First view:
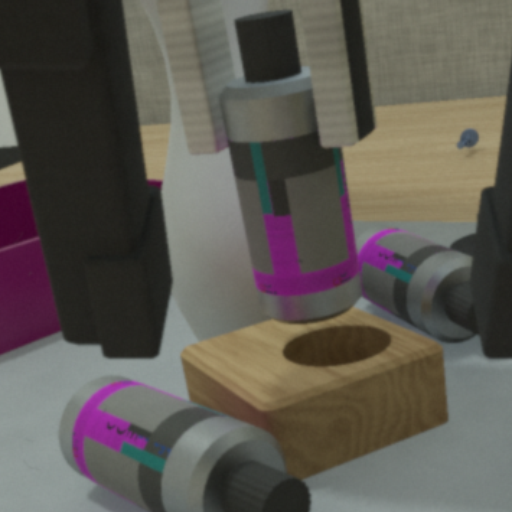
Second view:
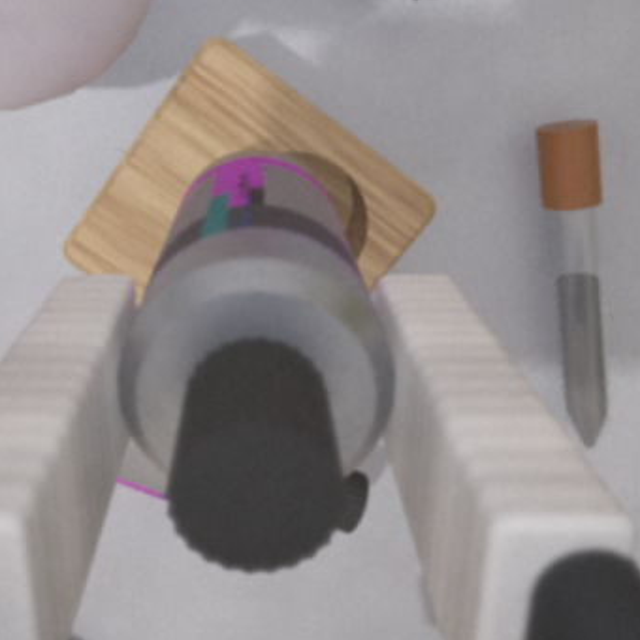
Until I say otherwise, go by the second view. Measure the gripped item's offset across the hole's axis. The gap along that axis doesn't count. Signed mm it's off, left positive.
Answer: 6.2 mm

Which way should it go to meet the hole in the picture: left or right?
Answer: Right

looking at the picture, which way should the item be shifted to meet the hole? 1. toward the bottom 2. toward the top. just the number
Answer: 1

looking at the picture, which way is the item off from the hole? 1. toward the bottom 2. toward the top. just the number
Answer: 2

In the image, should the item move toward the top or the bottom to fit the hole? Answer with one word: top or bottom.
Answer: bottom

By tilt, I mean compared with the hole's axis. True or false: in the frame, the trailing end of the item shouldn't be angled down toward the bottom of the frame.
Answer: True

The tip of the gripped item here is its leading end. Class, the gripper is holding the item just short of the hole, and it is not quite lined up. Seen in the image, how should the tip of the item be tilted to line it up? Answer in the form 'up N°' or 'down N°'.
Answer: down 3°
